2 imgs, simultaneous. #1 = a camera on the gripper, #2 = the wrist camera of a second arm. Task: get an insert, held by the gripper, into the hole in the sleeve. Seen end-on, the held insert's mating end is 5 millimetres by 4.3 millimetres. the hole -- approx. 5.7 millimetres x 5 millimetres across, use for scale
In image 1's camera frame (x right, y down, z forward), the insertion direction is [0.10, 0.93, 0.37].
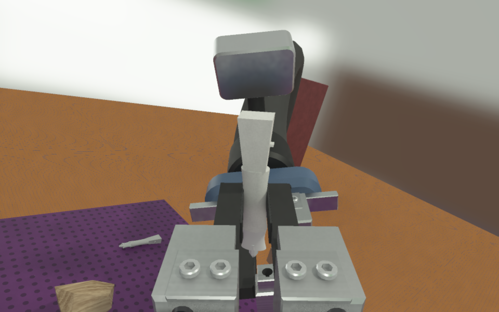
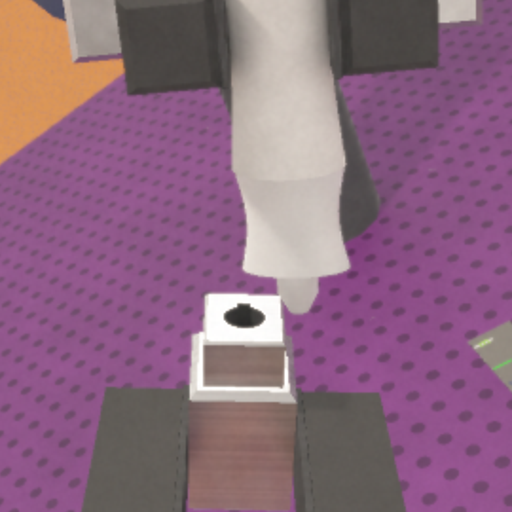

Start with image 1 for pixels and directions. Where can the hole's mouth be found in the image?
[267, 271]
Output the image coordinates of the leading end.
[253, 255]
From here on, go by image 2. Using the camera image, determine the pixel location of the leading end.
[299, 309]
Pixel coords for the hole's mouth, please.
[244, 317]
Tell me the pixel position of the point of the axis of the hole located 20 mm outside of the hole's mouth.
[249, 158]
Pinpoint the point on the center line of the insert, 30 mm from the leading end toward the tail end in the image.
[279, 37]
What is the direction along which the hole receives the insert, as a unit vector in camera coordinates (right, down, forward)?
[-0.01, 0.86, 0.51]
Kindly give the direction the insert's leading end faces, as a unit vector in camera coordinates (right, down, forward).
[0.10, 0.89, 0.44]
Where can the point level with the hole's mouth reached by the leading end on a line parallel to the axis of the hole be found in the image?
[297, 347]
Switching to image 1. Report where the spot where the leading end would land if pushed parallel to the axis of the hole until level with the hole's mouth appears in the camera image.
[254, 263]
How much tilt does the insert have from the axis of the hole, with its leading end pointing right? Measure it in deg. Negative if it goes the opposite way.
-6.3
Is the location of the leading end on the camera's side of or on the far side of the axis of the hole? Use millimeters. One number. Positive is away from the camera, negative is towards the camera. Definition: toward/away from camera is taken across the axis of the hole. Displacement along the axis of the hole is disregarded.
6
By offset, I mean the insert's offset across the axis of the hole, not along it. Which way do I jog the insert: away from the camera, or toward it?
toward
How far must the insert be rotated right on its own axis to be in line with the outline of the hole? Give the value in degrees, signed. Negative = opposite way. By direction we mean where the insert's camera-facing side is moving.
9.7
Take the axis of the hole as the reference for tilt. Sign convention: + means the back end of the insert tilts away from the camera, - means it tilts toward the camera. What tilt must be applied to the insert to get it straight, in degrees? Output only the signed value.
+4.4
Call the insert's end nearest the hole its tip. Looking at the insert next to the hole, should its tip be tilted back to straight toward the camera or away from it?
Its tip should be tilted back toward the camera.
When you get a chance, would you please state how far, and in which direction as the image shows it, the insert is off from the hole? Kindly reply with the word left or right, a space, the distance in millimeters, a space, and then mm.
left 5 mm
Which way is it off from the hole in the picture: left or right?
Left
